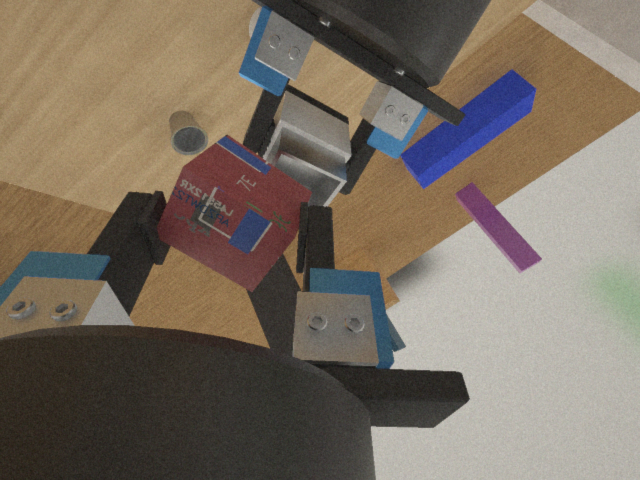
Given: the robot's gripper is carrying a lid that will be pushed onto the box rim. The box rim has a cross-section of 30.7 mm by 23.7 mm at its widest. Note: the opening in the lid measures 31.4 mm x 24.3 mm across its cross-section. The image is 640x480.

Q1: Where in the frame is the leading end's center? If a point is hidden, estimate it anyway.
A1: (253, 192)

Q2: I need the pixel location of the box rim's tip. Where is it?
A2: (300, 186)

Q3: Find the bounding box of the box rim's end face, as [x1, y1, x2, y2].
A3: [256, 149, 346, 217]

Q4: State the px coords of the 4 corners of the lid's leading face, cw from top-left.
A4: (227, 133), (312, 191), (275, 240), (198, 192)

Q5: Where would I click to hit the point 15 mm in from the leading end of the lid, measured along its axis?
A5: (239, 211)

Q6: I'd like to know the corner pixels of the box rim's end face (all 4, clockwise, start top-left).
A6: (278, 149), (346, 181), (319, 217), (256, 191)

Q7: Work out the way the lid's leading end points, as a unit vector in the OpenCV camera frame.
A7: [0.14, -0.55, 0.82]

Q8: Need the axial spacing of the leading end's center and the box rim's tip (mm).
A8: 16.4 mm

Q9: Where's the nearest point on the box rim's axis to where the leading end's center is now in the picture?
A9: (298, 213)

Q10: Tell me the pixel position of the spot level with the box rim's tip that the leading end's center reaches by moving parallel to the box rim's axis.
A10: (259, 165)

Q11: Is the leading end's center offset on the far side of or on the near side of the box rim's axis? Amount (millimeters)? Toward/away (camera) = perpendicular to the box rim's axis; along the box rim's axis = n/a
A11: Near side, 6.5 mm

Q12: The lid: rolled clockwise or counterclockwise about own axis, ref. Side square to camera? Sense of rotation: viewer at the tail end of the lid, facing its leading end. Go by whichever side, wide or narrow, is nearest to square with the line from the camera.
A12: Counterclockwise

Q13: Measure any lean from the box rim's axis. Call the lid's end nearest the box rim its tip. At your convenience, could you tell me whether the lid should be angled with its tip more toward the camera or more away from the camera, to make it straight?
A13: Toward

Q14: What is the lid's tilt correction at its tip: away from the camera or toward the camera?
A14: The tip needs 12° toward the camera.

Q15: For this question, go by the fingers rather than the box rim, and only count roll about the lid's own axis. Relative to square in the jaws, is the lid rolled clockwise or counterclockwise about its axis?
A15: Clockwise

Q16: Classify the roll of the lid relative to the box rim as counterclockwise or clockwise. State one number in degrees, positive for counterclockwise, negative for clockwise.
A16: -4

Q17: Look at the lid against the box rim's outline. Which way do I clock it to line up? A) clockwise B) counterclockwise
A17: B

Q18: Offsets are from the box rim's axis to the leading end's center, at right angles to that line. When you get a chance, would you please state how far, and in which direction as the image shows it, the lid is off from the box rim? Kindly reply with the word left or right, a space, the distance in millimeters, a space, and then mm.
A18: left 17.6 mm

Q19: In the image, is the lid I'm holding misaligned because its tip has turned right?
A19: Yes

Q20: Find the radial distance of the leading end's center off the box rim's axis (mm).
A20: 18.8 mm
